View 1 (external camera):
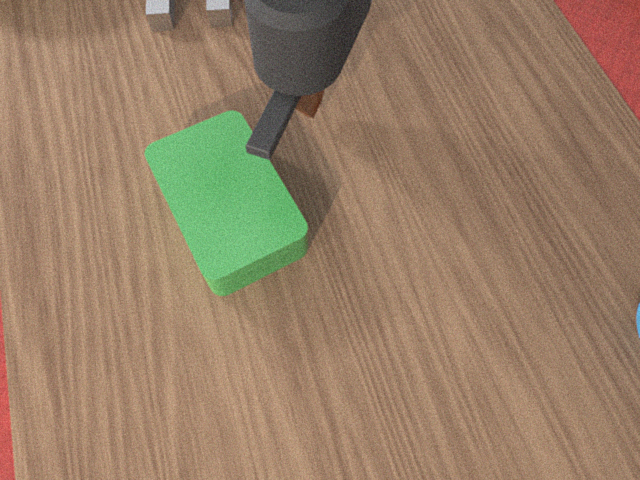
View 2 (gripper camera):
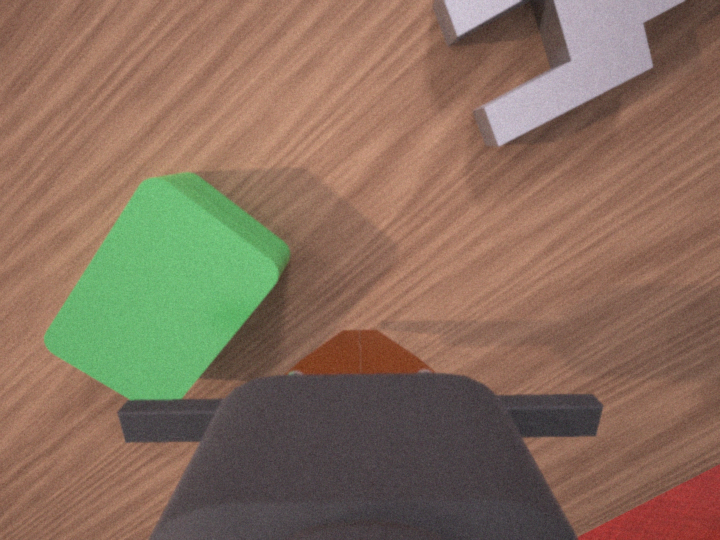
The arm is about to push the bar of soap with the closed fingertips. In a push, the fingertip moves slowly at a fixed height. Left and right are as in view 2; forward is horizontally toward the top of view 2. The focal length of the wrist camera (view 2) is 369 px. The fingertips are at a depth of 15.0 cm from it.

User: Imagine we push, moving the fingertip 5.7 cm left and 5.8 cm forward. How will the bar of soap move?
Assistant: It slides, and turns counterclockwise by about 50° (seen from above).

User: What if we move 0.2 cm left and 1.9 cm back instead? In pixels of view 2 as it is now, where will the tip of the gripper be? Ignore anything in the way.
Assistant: (356, 374)
